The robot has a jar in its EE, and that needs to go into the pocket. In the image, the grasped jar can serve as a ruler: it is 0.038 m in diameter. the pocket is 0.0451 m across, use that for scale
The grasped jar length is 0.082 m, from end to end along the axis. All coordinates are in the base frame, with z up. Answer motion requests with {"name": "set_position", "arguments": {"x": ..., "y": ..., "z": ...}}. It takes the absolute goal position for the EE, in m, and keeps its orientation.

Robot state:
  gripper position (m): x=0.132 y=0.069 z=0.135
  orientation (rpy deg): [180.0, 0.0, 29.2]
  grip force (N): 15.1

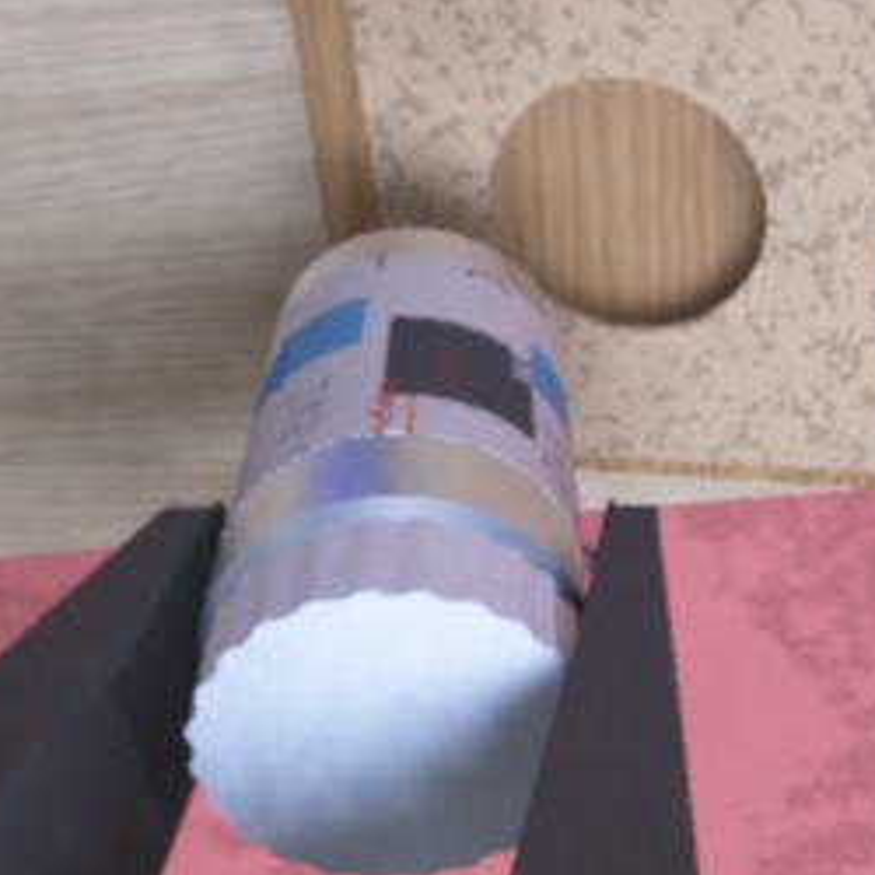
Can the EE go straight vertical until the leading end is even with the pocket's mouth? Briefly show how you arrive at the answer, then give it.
Now at x=0.132 y=0.069 z=0.135
Move by x=0.000 y=0.000 z=-0.043
x: 0.132 + 0.000 = 0.132
y: 0.069 + 0.000 = 0.069
z: 0.135 - 0.043 = 0.092
Final answer: {"name": "set_position", "arguments": {"x": 0.132, "y": 0.069, "z": 0.092}}
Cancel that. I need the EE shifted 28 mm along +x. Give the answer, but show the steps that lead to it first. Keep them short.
Now at x=0.132 y=0.069 z=0.135
Move by x=0.028 y=0.000 z=0.000
x: 0.132 + 0.028 = 0.160
y: 0.069 + 0.000 = 0.069
z: 0.135 + 0.000 = 0.135
Final answer: {"name": "set_position", "arguments": {"x": 0.160, "y": 0.069, "z": 0.135}}
